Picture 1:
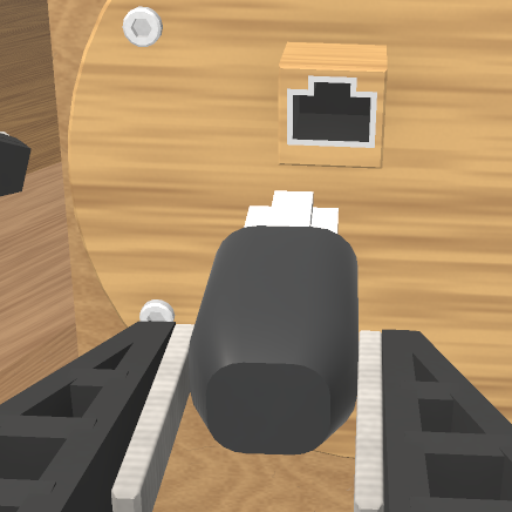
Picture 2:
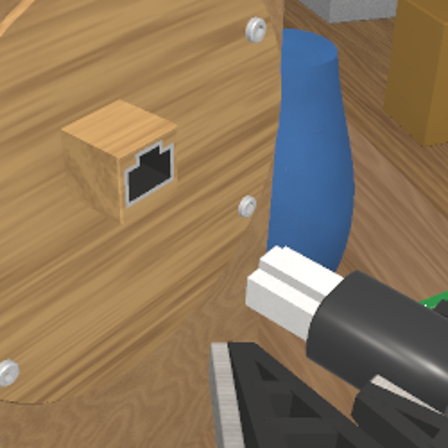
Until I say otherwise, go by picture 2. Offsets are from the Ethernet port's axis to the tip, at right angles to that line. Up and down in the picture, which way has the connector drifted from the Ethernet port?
Down
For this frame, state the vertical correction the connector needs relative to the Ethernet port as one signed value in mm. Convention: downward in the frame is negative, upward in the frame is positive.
+6.4 mm
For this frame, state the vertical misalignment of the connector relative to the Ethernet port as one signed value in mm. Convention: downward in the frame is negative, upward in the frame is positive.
-6.4 mm
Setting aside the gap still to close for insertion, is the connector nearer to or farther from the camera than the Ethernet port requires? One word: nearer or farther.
farther
